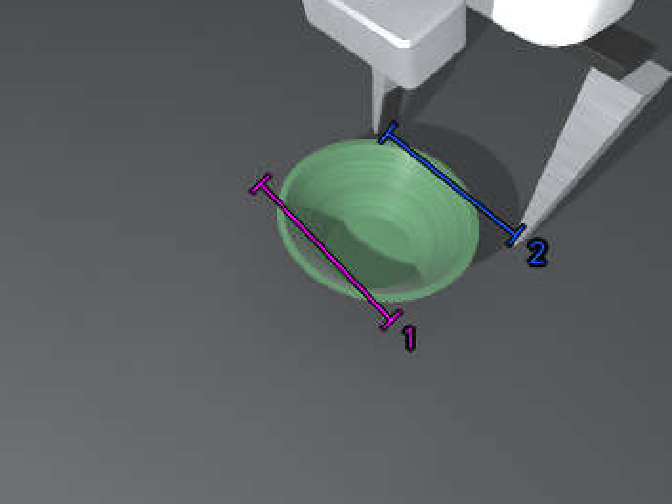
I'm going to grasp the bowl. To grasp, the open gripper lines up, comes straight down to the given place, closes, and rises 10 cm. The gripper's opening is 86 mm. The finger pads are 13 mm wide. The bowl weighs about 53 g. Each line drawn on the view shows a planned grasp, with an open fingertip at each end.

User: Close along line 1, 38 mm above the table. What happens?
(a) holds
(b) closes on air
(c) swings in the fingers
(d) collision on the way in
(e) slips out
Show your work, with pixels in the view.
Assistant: Open fingertips: [260, 183] and [391, 320]
Way in: clear.
Between the pads: nothing. They close 3 mm short of it.
Answer: b
